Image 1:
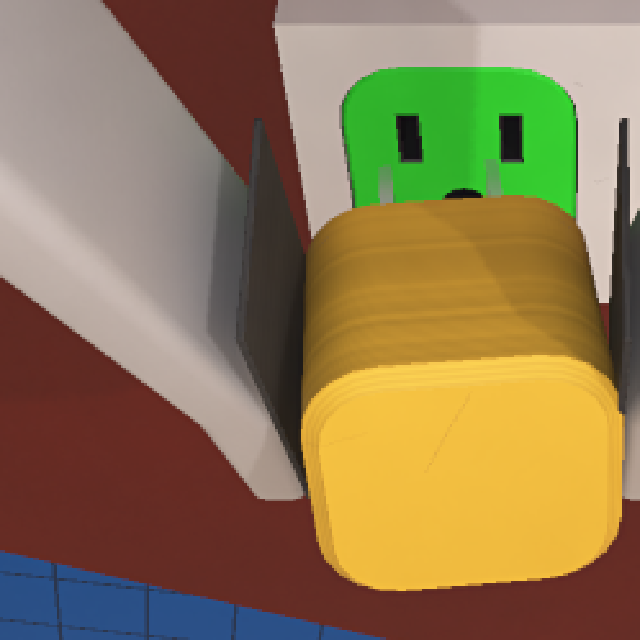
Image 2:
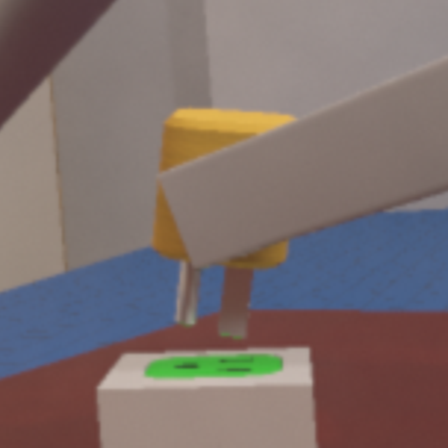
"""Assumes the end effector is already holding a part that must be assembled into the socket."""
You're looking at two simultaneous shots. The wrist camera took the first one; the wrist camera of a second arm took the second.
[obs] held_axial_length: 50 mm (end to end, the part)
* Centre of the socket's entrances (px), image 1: x=462, y=171
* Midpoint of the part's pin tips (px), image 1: x=442, y=220
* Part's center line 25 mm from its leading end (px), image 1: x=453, y=340
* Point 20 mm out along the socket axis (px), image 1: x=455, y=282
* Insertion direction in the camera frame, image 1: [0.00, -0.80, 0.60]
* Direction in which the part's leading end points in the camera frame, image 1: [-0.11, -0.67, 0.73]
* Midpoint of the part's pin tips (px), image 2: x=210, y=326
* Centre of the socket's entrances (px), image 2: x=212, y=365
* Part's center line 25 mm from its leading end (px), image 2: x=221, y=224
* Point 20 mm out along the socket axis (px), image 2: x=206, y=282
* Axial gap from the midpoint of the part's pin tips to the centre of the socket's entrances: 9.3 mm
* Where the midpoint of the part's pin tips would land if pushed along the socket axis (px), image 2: x=213, y=364
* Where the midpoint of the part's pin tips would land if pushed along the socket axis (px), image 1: x=445, y=171
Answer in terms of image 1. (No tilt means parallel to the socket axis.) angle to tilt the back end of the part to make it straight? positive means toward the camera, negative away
-11°
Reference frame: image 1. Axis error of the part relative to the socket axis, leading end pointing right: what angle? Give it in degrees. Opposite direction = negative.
-5
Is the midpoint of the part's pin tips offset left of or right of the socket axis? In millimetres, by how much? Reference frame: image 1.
Left, 2.1 mm
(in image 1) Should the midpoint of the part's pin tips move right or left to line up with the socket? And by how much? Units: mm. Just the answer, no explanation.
Right, 2.1 mm
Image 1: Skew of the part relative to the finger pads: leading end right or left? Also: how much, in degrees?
Left, 6 degrees
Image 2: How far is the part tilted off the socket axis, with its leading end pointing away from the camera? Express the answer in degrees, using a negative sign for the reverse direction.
7
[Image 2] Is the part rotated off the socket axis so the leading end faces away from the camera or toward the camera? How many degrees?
Away, 7 degrees
